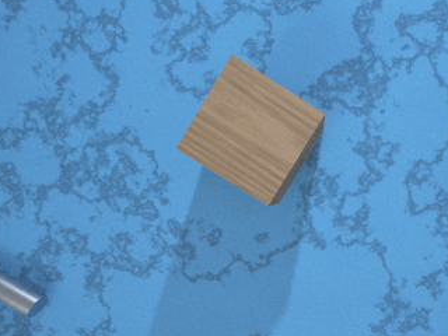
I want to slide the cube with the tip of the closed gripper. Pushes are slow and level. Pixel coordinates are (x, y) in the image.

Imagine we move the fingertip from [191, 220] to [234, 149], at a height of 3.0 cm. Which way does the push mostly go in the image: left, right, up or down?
up

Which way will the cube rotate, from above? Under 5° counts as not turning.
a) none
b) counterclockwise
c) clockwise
c
